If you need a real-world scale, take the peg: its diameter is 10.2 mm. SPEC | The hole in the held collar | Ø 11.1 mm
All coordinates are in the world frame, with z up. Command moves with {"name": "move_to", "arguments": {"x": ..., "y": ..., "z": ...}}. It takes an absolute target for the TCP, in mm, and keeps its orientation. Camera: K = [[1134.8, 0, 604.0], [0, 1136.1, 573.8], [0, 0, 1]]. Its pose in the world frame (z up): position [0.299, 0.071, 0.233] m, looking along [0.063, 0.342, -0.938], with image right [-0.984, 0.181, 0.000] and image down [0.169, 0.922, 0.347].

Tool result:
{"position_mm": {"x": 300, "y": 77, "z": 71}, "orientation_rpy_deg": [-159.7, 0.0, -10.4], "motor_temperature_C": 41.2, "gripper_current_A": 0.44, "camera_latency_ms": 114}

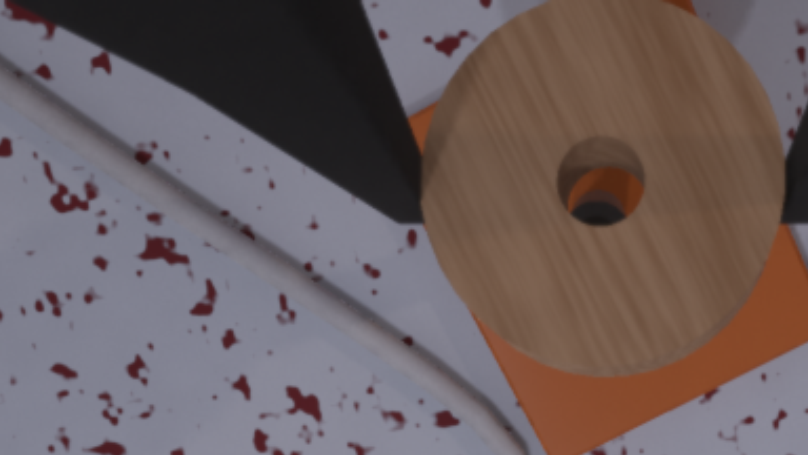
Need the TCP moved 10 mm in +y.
{"name": "move_to", "arguments": {"x": 300, "y": 87, "z": 71}}
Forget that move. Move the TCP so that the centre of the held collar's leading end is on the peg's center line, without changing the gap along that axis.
{"name": "move_to", "arguments": {"x": 302, "y": 81, "z": 71}}
